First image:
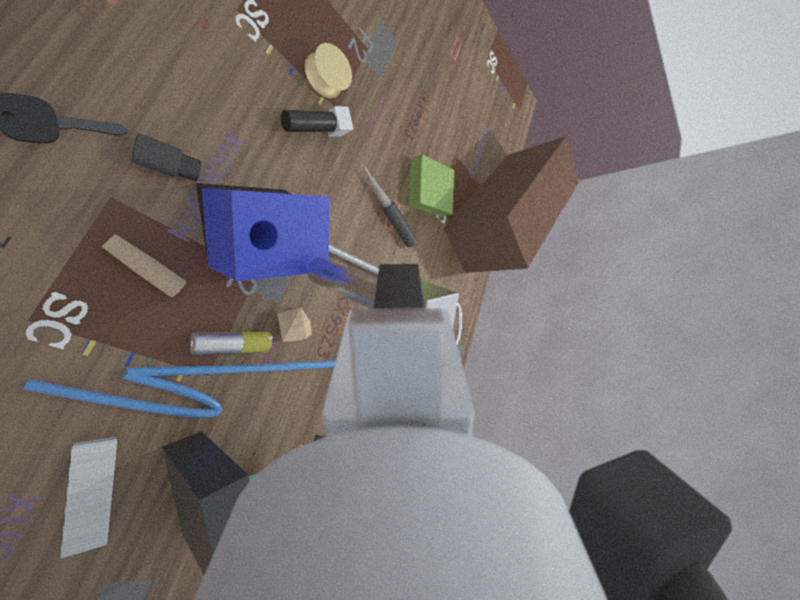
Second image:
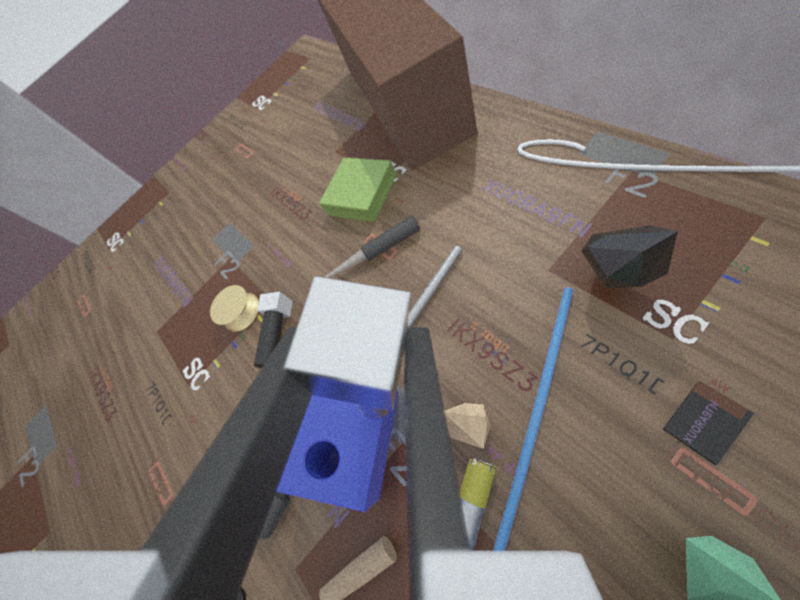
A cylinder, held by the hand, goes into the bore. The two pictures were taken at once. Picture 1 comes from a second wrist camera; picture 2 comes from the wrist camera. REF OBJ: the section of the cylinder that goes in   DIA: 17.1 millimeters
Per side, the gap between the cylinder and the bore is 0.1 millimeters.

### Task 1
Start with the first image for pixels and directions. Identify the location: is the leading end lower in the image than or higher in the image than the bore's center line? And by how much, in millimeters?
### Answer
Lower, 11 mm
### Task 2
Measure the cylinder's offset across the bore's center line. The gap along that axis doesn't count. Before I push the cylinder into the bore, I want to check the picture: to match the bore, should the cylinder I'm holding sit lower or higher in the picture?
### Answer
higher
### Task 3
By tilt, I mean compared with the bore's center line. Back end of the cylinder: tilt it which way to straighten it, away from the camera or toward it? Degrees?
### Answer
Toward the camera, 4.3°
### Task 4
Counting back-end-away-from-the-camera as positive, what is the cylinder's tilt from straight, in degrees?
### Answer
4.3 degrees
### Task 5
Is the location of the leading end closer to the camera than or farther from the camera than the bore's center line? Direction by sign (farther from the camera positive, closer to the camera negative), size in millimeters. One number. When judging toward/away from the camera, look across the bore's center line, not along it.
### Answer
36
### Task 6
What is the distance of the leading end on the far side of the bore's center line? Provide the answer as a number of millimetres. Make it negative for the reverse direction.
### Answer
36
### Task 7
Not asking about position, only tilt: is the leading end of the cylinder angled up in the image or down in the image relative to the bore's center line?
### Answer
Up
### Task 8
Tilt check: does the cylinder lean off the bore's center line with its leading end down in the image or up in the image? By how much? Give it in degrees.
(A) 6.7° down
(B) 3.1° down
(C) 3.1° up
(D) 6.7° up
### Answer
C
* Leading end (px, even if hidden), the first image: (317, 269)
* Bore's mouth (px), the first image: (264, 235)
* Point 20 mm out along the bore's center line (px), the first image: (280, 239)
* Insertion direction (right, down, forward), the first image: [-0.69, -0.23, 0.69]
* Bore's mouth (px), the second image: (321, 459)
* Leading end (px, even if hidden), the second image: (374, 401)
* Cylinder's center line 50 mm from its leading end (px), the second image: (366, 377)
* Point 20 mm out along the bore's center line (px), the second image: (308, 460)
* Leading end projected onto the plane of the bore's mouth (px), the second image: (377, 403)
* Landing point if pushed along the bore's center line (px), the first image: (310, 267)
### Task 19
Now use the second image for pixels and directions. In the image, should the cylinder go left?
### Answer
Yes
